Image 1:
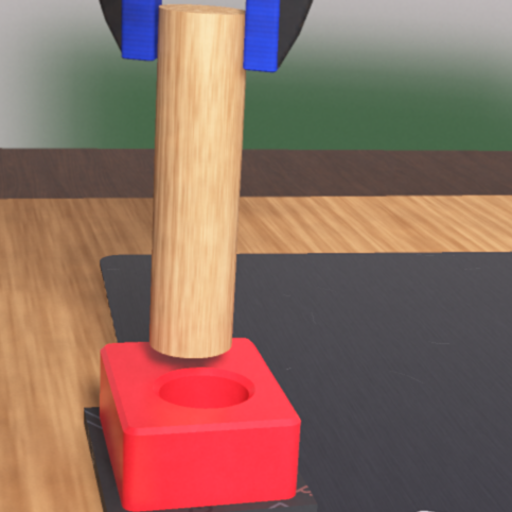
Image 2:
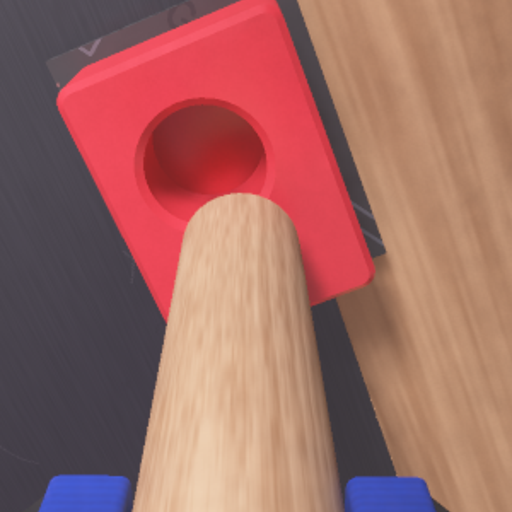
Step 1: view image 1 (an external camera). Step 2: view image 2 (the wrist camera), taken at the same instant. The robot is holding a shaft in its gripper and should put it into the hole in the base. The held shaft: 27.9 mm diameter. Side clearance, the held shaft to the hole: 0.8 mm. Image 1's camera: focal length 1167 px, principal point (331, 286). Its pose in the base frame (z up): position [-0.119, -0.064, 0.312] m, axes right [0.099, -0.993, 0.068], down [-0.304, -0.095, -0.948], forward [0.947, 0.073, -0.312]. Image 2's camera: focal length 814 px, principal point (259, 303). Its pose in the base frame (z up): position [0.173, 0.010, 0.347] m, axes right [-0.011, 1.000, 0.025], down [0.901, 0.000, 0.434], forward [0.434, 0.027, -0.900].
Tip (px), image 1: (190, 342)
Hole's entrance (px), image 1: (204, 387)
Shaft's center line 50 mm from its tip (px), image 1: (196, 199)
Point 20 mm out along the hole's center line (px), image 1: (206, 330)
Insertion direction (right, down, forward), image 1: [-0.07, 0.95, 0.31]
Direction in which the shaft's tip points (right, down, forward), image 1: [-0.08, 0.95, 0.31]
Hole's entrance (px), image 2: (205, 169)
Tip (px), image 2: (241, 249)
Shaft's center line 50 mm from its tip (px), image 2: (240, 352)
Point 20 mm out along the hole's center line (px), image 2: (201, 195)
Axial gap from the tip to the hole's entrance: 8.4 mm
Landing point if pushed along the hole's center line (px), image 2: (240, 236)
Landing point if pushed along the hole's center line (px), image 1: (190, 365)
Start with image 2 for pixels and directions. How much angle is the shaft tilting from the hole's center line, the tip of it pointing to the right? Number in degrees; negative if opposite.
0
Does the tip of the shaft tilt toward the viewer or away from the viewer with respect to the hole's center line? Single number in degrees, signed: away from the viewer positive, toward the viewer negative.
0
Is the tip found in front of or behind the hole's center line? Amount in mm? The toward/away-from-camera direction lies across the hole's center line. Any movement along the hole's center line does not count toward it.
Behind, 16.6 mm
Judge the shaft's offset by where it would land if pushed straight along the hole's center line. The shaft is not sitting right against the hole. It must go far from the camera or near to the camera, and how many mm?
Near to the camera, by 16.6 mm.
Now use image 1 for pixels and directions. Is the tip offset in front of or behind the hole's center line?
Behind
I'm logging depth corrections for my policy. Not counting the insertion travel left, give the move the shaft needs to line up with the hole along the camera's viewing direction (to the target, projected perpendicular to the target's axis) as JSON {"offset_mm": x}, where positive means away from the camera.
{"offset_mm": -18.4}
